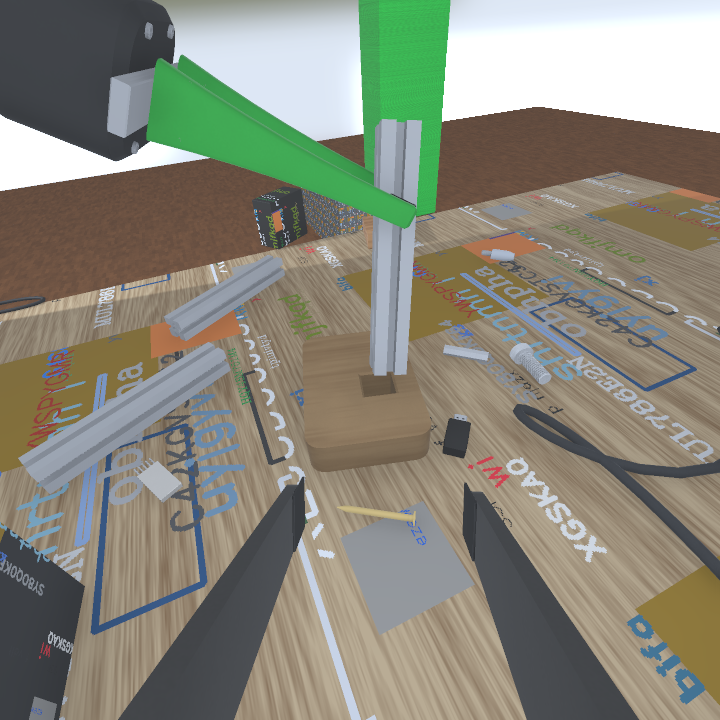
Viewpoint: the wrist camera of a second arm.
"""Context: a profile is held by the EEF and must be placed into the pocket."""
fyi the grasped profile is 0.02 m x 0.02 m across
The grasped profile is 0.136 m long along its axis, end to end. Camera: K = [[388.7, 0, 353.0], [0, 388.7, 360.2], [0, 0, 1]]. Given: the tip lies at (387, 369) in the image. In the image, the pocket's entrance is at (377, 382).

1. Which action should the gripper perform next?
Tilt the profile's top 3° left and 20° towards the camera, pivoting on its tip. Move the profile 6.3 mm left. Then push it straight in.
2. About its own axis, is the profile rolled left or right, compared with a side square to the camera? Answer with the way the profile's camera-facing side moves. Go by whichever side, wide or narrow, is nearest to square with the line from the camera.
Right
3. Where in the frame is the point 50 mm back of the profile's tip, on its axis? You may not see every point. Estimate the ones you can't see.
(390, 290)
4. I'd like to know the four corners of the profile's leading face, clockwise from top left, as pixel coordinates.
(369, 363), (399, 362), (406, 374), (374, 375)
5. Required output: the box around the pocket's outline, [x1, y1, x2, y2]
[360, 370, 396, 395]
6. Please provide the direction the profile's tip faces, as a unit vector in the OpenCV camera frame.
[-0.01, 0.93, 0.36]
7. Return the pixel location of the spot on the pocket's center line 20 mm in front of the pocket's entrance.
(377, 359)
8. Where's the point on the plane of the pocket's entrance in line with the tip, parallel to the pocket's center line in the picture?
(387, 382)
